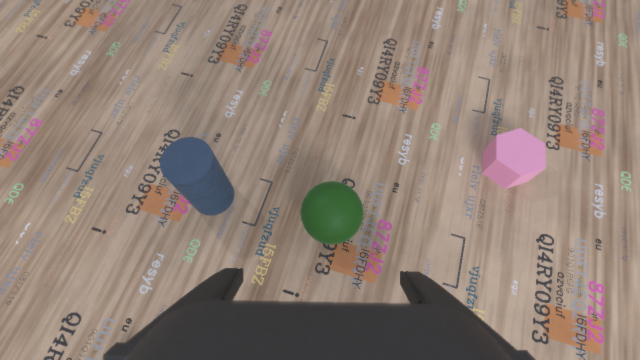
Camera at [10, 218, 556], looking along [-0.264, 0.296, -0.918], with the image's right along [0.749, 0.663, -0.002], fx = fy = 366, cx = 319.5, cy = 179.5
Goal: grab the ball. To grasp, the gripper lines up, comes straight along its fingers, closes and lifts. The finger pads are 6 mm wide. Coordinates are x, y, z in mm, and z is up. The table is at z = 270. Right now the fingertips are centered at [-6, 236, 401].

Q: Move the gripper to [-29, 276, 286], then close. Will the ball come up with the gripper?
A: No

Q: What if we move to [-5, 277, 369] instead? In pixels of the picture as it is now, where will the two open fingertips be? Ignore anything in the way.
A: [313, 225] and [436, 227]

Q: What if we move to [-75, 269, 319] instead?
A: [231, 189] and [324, 191]

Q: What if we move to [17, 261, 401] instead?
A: [323, 265] and [478, 268]

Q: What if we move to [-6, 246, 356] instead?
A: [273, 273] and [394, 275]
